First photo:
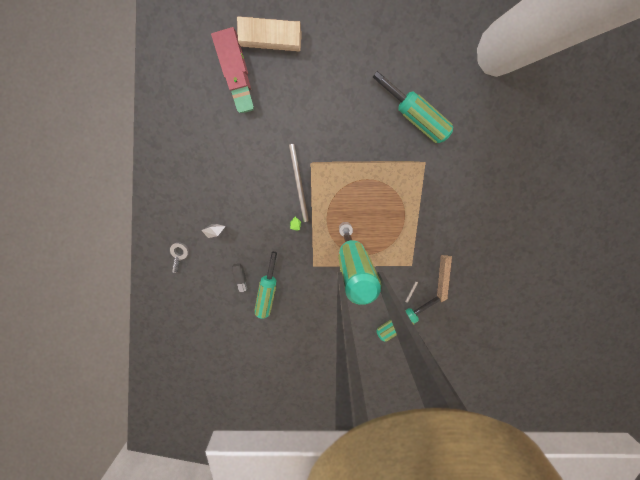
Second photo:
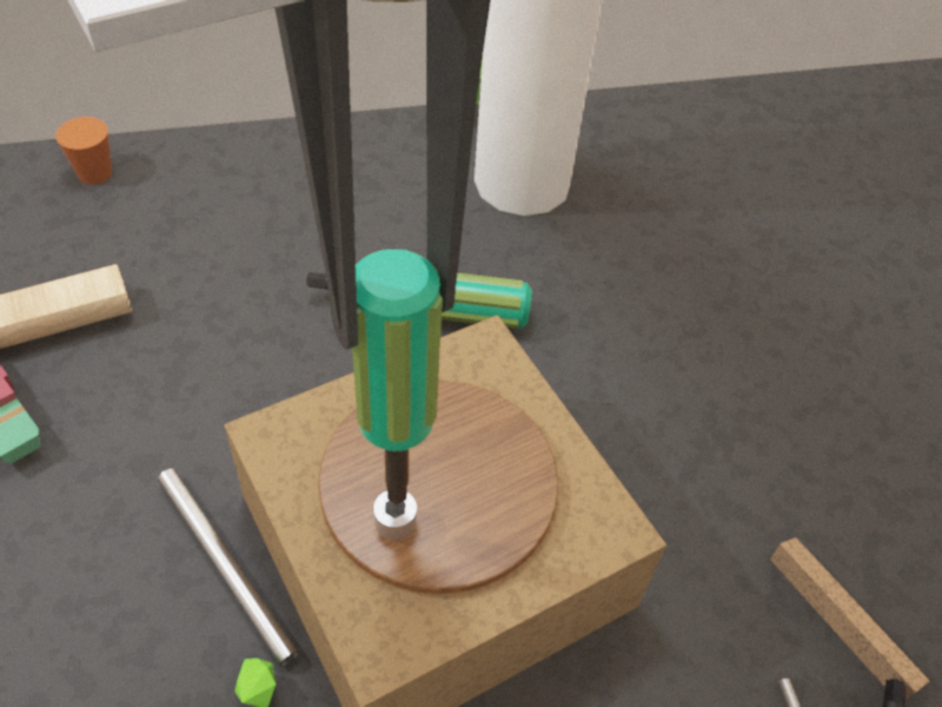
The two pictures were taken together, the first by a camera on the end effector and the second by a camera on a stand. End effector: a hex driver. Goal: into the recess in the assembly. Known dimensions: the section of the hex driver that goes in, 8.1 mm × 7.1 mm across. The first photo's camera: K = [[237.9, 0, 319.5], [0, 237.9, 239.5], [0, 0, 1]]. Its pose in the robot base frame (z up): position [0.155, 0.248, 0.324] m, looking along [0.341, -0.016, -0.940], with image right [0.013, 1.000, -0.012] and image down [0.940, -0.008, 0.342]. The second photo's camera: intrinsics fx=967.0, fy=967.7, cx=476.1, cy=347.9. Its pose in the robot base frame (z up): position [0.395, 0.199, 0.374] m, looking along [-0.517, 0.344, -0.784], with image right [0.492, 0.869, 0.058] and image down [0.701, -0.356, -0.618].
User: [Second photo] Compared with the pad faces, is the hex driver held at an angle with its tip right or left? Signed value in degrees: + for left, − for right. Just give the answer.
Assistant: 0
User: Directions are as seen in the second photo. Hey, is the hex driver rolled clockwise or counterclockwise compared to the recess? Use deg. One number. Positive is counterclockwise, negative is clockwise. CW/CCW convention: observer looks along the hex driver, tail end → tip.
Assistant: 0
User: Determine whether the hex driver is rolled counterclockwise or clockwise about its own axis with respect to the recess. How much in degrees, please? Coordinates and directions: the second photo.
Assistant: 0°
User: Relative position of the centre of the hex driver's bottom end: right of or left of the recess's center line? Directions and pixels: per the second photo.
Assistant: right
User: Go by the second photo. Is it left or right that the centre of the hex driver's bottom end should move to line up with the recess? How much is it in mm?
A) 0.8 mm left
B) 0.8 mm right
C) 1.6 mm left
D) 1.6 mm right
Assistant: A
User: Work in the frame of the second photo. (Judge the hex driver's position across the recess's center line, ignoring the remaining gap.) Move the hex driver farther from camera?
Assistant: Yes
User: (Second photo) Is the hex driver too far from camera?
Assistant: No
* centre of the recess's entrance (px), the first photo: (346, 230)
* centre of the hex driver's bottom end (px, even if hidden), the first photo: (347, 235)
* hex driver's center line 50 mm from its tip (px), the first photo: (352, 253)
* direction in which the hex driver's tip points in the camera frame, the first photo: [0.01, -0.34, 0.94]
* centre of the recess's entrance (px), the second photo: (395, 507)
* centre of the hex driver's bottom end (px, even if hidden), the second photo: (397, 495)
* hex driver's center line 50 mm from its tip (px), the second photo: (396, 415)
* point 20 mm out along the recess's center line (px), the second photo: (394, 479)
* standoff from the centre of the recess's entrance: 11.9 mm
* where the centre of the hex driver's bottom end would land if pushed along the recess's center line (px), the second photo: (397, 511)
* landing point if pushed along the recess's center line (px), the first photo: (346, 232)
